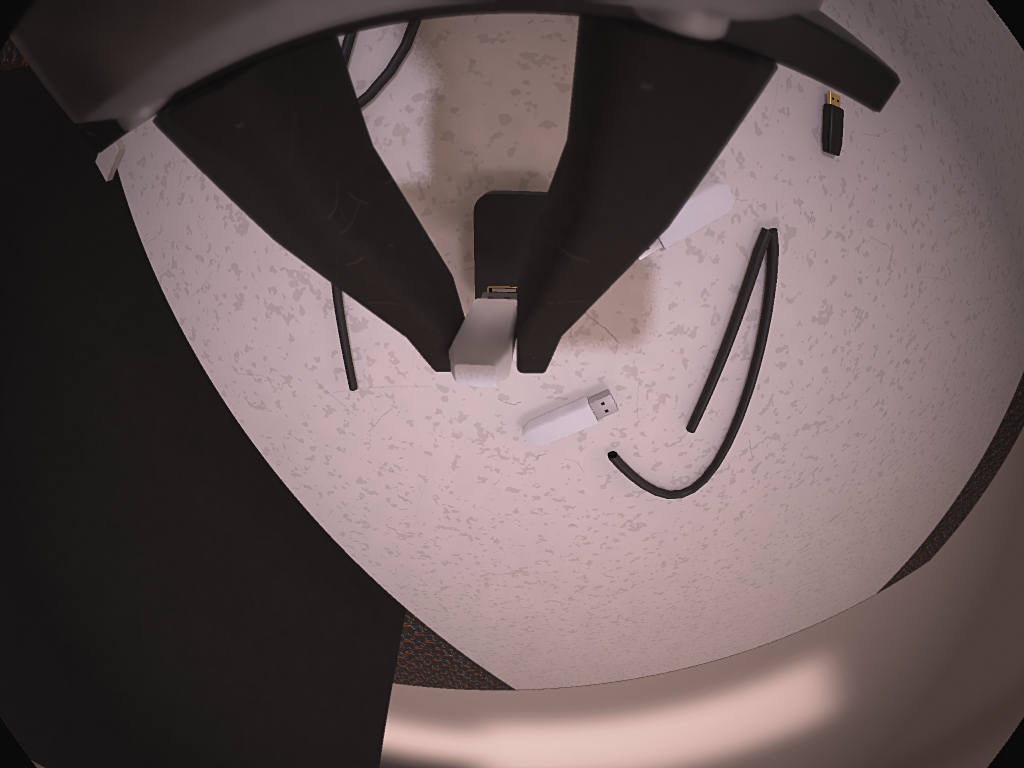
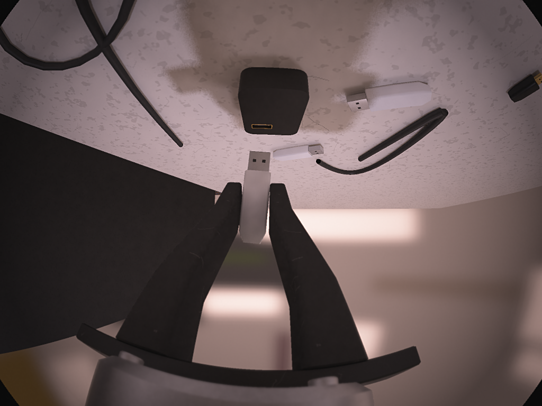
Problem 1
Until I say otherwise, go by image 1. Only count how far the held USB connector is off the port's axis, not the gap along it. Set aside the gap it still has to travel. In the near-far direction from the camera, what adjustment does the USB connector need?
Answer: Move it farther from the camera.
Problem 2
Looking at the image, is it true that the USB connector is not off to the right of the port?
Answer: Yes
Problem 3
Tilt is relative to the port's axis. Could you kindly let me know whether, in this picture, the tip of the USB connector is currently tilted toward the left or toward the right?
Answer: The tip is tilted toward the right.
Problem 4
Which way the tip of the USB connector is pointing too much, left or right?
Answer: It points too much to the right.
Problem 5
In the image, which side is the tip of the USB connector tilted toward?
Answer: Right
